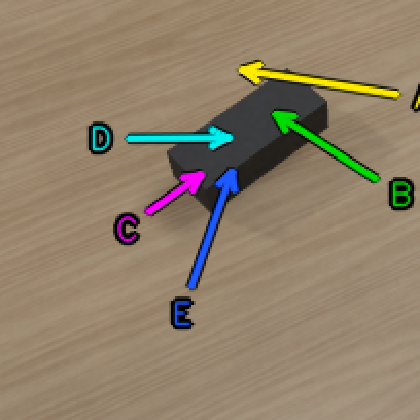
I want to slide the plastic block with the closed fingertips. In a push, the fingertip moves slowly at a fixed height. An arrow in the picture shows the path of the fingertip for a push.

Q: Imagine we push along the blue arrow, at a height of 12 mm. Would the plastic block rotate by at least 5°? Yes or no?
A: Yes
